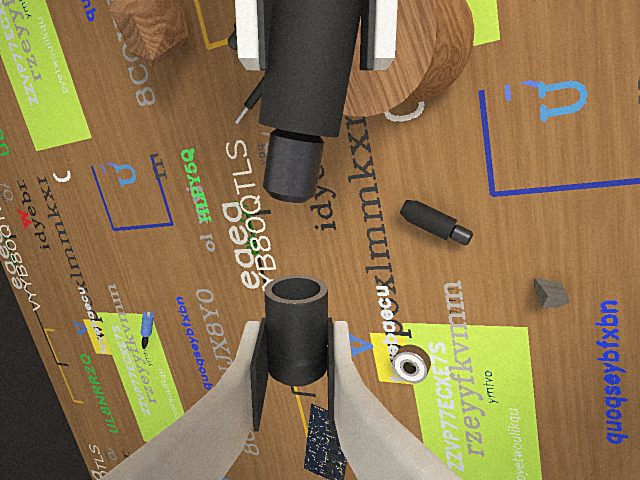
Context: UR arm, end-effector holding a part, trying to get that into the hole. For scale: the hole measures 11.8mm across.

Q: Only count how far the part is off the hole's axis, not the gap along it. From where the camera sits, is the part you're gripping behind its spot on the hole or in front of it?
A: In front

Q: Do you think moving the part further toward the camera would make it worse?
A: Yes

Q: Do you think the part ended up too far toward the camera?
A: Yes

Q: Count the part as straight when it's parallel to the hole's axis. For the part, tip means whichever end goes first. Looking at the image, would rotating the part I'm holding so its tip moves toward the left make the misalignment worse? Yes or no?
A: Yes

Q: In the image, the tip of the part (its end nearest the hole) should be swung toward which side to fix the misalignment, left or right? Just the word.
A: right

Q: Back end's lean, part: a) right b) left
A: a

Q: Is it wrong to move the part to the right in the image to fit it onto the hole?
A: No

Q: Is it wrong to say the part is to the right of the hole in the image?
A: Yes

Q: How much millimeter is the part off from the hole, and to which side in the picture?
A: 1 mm to the left

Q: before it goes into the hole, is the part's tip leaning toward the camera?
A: yes
